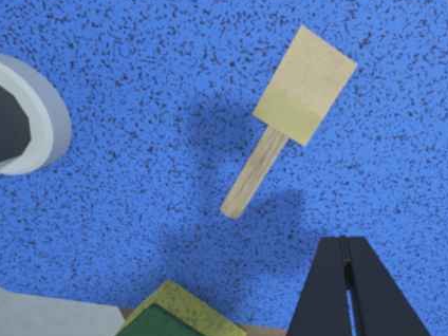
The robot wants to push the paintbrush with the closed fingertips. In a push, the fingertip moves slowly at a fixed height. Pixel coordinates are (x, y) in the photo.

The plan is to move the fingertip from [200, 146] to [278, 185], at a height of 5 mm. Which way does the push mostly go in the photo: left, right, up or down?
right

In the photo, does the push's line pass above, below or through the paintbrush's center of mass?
Below it

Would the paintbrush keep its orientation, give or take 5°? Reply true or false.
false
